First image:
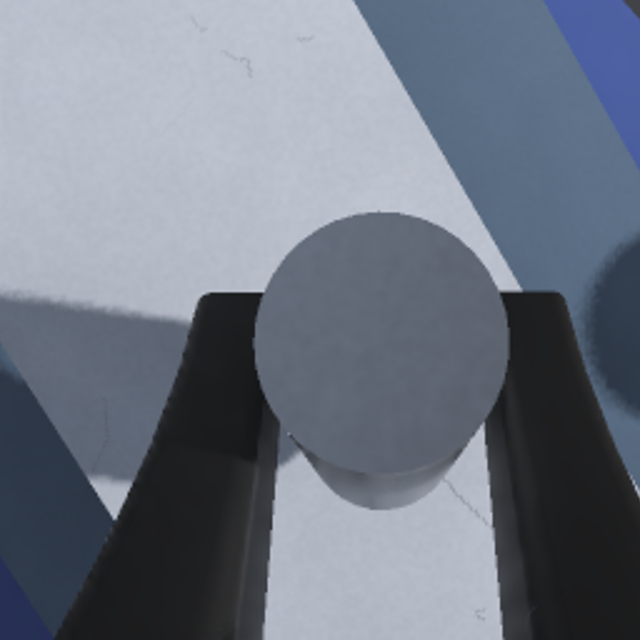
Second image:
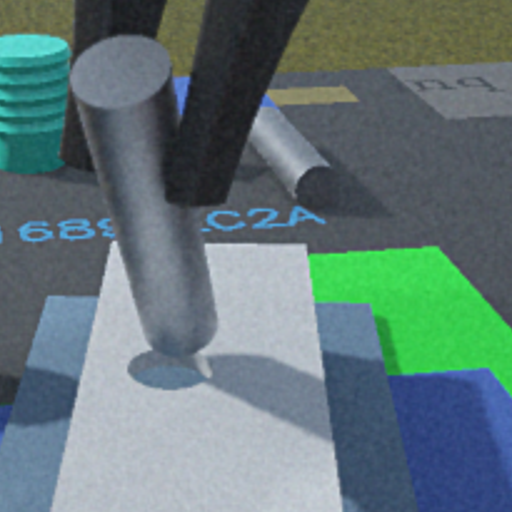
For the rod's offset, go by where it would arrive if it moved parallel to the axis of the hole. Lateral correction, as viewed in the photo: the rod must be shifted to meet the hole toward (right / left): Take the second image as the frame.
Left

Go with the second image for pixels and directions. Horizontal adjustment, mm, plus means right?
-2 mm

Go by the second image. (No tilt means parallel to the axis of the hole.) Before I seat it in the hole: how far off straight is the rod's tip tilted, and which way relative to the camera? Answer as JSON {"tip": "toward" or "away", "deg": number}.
{"tip": "away", "deg": 27}

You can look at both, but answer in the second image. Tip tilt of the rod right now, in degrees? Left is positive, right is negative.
-8°

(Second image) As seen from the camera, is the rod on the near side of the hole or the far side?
far

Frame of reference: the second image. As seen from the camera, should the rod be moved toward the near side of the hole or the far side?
near

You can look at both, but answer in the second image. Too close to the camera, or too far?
Too far.
